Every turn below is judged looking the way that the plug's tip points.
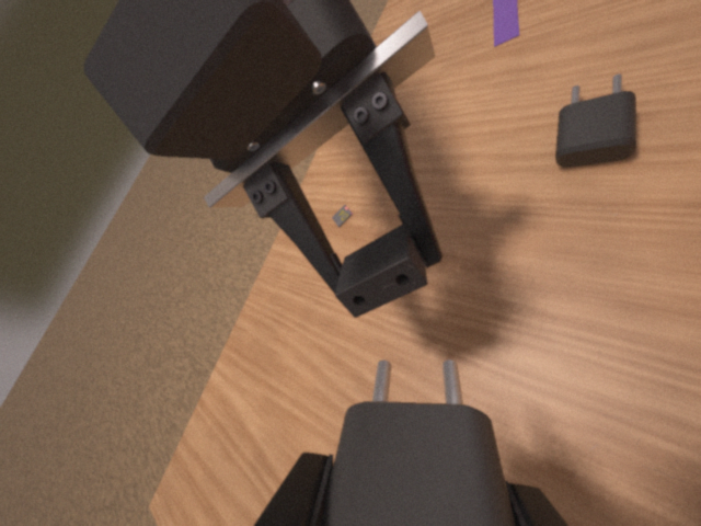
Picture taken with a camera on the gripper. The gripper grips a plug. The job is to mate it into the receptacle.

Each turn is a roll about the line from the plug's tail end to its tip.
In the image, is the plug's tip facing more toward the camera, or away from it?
Away

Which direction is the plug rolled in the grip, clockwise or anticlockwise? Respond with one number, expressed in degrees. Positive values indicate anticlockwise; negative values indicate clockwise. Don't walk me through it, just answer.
11
